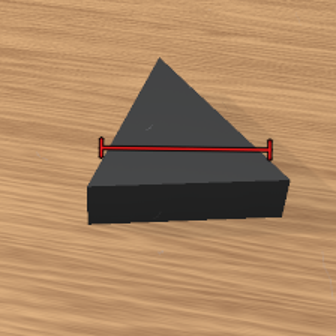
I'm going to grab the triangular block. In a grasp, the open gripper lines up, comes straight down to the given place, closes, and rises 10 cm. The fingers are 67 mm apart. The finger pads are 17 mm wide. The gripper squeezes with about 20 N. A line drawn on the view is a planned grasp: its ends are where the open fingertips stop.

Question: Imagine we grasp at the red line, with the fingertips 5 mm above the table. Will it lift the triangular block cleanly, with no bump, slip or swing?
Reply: Yes
